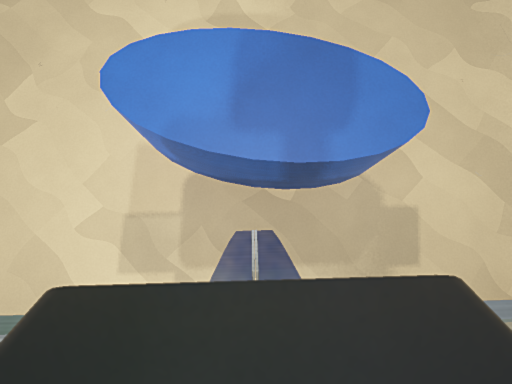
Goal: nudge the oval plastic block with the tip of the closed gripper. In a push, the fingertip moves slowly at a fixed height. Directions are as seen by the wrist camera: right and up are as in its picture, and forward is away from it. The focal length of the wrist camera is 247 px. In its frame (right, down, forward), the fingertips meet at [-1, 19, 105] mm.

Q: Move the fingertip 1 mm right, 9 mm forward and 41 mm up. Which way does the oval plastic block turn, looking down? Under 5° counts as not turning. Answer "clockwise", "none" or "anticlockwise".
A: none

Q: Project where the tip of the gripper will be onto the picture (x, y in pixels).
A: [257, 144]

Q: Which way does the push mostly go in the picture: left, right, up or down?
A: up

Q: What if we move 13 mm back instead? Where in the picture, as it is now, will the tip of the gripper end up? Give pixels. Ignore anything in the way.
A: [254, 241]

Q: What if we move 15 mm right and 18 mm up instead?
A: [290, 192]

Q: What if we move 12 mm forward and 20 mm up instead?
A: [254, 189]
